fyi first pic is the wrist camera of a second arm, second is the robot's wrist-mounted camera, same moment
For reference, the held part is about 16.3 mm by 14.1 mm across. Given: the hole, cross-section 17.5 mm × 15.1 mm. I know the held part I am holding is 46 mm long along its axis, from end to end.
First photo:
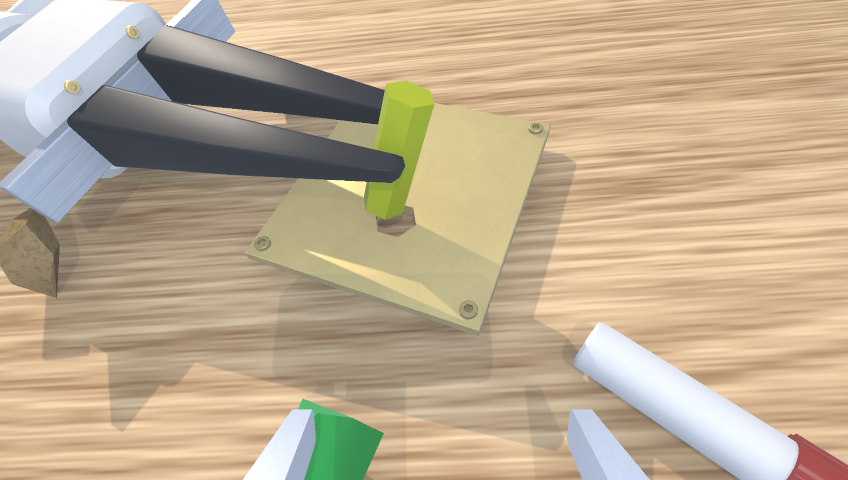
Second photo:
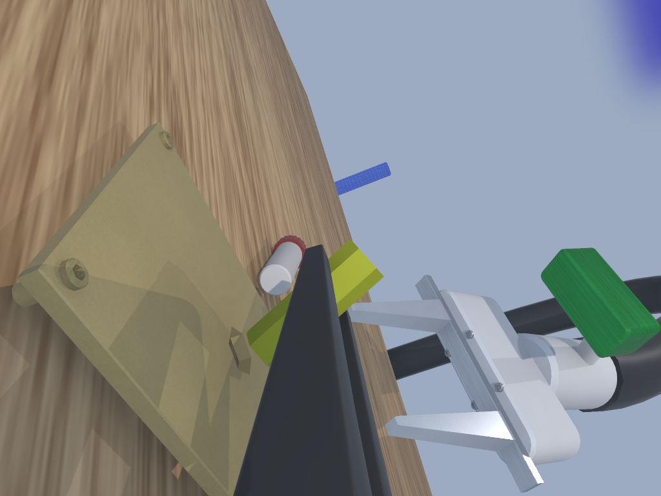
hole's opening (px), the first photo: [395, 219]
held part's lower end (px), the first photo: [383, 204]
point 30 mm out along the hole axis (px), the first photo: [382, 165]
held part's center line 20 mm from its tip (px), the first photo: [393, 162]
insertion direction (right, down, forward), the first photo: [0.09, 0.56, 0.82]
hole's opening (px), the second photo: [240, 350]
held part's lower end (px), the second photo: [262, 351]
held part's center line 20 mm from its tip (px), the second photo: [307, 310]
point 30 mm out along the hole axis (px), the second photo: [323, 321]
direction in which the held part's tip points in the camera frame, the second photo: [-0.74, 0.67, 0.04]
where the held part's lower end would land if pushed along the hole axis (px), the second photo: [240, 359]
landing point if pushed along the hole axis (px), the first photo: [386, 217]

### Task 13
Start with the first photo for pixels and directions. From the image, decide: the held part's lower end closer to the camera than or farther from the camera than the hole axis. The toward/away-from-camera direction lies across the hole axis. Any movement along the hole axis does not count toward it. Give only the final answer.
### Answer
farther

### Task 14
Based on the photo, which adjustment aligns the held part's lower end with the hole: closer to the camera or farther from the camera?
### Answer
closer

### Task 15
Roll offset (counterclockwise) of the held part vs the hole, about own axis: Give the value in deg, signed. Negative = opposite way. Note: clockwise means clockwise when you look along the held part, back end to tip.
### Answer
0

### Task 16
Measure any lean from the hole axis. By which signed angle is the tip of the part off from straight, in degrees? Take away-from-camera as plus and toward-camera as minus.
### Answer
-5°

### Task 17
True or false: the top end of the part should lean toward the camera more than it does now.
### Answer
True

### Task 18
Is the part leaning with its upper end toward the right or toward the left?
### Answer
Its upper end is leaning toward the right.

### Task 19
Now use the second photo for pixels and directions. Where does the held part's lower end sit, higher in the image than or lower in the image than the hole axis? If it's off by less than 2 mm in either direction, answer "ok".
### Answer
lower

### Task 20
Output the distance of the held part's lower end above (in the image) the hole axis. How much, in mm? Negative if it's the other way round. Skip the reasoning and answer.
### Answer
-2.5
